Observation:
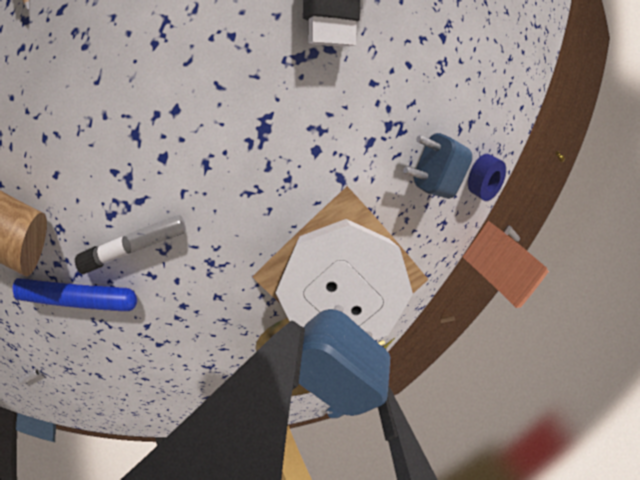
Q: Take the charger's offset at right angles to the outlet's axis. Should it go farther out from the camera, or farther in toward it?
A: Farther in toward the camera, 4.9 mm.

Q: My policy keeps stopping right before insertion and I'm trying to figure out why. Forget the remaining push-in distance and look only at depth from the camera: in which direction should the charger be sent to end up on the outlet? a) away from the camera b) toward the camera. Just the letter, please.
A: b

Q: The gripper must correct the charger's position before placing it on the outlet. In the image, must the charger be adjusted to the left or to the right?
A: To the left

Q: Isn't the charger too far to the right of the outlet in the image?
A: Yes

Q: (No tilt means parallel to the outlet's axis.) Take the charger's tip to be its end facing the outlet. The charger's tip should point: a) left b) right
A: a

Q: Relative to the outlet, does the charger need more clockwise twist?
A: Yes.

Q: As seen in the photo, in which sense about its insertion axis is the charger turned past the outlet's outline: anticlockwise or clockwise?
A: anticlockwise
